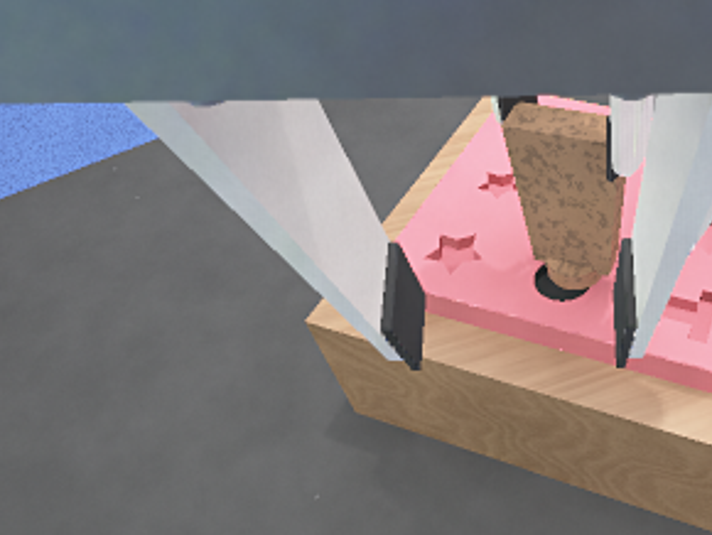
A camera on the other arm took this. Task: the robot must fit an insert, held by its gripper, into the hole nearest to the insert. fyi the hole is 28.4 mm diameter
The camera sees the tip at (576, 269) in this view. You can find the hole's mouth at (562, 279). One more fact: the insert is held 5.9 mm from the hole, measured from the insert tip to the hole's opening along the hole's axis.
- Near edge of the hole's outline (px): (562, 301)
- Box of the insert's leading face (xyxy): [548, 249, 604, 289]
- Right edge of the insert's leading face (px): (604, 267)
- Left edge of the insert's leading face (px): (548, 270)
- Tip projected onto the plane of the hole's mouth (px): (576, 277)
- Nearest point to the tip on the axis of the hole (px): (562, 270)
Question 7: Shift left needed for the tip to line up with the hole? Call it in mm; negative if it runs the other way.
6.8
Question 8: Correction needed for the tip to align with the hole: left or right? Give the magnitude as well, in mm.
Left, 6.8 mm
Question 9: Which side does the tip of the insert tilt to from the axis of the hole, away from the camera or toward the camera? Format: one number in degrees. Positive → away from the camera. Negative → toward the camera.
1
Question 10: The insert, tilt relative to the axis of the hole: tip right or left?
Right
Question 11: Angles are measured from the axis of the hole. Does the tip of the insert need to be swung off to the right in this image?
No.
